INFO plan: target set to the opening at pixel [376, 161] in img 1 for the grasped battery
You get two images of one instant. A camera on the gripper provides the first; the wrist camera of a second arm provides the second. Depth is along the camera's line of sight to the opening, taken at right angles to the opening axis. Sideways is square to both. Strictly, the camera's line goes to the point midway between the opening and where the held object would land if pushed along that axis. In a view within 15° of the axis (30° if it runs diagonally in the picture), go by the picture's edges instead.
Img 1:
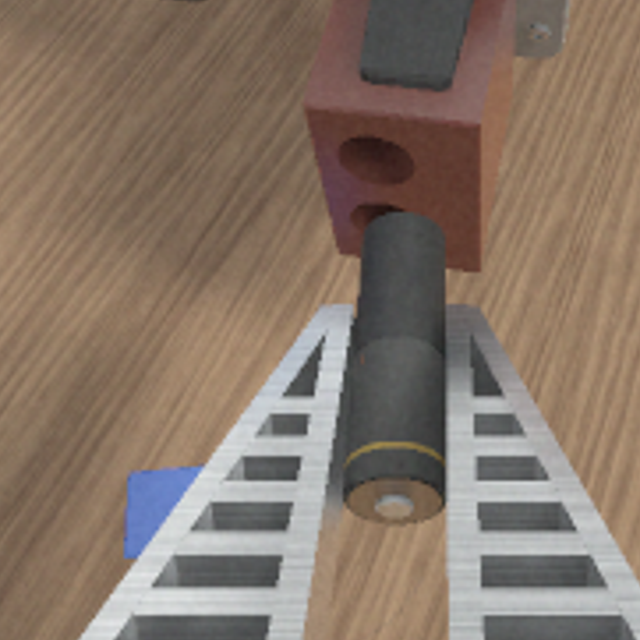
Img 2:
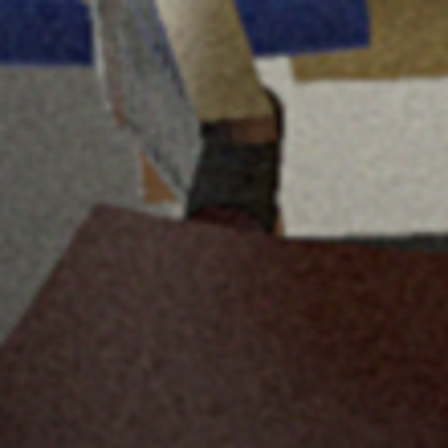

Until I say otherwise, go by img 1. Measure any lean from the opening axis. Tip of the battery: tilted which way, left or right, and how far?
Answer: 7° to the left
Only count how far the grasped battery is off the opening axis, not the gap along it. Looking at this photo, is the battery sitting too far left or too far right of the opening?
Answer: It's sitting too far right.
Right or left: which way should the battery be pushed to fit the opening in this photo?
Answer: It should be pushed to the left.
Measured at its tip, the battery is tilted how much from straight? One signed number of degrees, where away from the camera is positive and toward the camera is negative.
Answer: +14°
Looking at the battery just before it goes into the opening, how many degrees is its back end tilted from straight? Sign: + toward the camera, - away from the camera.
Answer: +14°
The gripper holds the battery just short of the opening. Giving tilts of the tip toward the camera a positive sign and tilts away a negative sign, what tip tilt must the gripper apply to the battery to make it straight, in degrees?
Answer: +14°
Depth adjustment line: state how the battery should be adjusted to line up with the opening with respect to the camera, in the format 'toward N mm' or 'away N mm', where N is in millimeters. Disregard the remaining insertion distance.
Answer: away 7.2 mm
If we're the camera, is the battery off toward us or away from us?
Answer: toward us
